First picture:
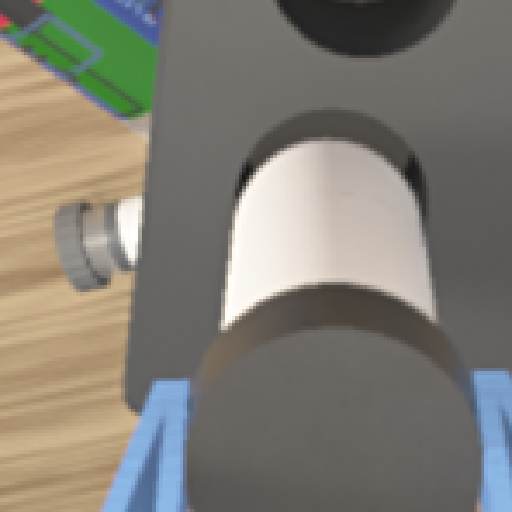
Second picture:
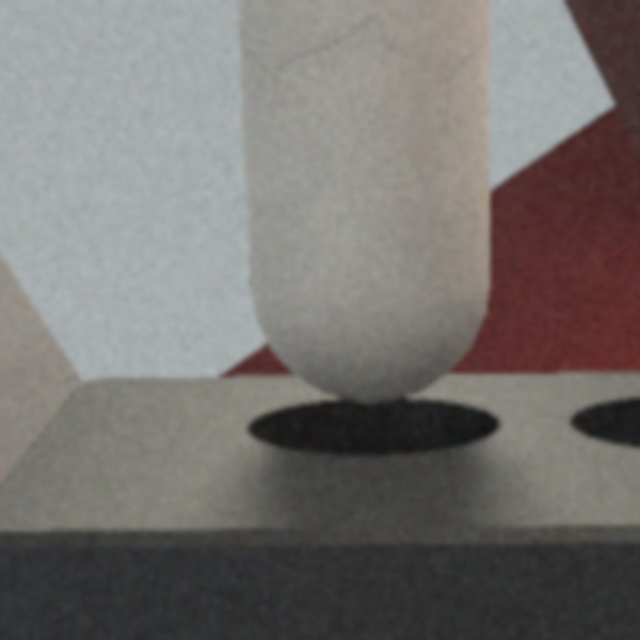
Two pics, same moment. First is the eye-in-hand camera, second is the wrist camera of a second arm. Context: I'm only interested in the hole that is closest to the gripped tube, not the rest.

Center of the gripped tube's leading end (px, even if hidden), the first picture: (327, 209)
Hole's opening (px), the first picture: (331, 203)
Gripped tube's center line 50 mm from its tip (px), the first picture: (331, 375)
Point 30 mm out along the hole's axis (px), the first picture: (335, 292)
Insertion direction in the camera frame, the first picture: [0.00, -0.39, 0.92]
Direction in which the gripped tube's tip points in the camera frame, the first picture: [0.00, -0.39, 0.92]
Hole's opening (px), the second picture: (374, 424)
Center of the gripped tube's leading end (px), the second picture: (372, 397)
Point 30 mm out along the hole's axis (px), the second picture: (364, 9)
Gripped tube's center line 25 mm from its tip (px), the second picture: (364, 53)
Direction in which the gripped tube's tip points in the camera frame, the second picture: [0.01, 0.92, 0.38]
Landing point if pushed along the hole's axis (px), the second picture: (373, 423)
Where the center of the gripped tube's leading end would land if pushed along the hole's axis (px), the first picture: (327, 203)
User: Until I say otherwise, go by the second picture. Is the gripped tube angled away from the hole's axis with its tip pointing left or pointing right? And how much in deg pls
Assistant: 0°
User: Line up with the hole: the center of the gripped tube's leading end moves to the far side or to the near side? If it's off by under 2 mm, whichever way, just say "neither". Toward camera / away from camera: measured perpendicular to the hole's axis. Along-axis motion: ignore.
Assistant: neither
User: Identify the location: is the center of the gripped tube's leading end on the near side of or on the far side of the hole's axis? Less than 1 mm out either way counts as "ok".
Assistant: ok
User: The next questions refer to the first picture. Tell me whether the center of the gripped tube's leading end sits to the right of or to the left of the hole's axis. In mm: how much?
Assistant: 0 mm
